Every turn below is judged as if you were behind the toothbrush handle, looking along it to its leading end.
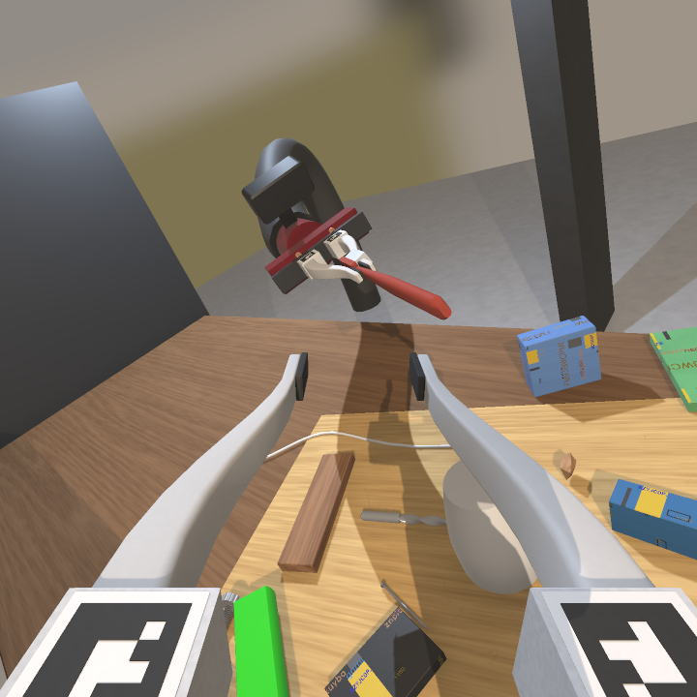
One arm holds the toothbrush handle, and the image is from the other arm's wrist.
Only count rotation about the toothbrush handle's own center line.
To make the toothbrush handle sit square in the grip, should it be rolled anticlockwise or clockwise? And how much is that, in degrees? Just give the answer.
Anticlockwise, 9°
